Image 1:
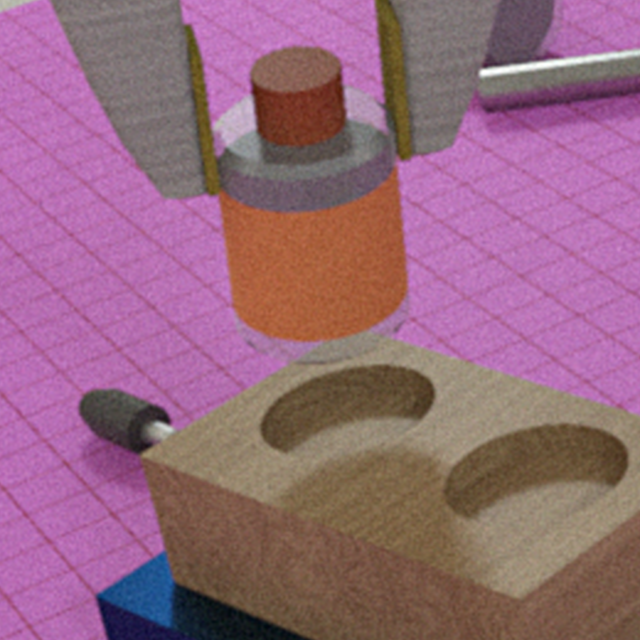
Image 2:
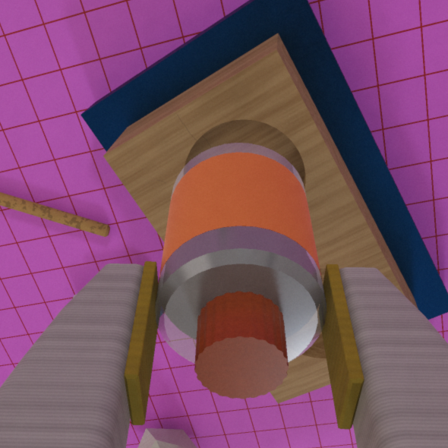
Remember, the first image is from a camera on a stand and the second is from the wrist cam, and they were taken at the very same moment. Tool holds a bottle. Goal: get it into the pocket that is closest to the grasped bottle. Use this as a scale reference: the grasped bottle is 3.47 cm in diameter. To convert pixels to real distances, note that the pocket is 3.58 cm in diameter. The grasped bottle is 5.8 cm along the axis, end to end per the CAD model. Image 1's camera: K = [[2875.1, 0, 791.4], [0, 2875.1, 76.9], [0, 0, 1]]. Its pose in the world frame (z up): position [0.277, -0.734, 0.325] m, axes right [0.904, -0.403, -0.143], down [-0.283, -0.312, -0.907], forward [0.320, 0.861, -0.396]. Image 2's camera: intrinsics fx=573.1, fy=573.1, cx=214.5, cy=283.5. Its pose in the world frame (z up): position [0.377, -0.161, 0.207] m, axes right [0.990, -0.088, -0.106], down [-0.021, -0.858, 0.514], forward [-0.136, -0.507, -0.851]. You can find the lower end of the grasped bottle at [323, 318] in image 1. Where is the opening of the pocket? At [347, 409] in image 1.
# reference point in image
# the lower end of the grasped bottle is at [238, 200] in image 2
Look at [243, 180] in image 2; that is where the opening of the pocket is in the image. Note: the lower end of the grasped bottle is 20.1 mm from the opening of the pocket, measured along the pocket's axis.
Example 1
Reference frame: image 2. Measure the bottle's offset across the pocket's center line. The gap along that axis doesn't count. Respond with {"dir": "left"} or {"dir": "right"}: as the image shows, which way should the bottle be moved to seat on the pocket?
{"dir": "right"}
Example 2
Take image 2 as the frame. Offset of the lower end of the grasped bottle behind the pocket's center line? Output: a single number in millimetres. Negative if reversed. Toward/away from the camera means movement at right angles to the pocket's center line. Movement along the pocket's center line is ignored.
-2
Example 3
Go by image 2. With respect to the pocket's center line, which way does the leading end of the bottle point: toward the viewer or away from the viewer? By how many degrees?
Toward, 8.7°
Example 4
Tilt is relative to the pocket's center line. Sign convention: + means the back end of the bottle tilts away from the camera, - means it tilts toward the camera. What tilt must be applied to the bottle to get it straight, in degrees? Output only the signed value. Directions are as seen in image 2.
-8.7
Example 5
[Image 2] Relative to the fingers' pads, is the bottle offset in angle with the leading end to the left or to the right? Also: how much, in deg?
0.0°
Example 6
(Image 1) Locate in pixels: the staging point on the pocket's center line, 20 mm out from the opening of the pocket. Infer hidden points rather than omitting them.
[327, 322]
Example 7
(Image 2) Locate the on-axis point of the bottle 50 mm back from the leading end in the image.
[240, 338]
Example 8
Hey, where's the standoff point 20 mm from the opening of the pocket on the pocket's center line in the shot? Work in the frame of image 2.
[239, 208]
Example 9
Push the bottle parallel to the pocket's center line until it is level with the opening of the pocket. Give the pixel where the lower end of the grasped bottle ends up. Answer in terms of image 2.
[243, 173]
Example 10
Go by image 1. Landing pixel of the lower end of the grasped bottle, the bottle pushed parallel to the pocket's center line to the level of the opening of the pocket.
[344, 405]
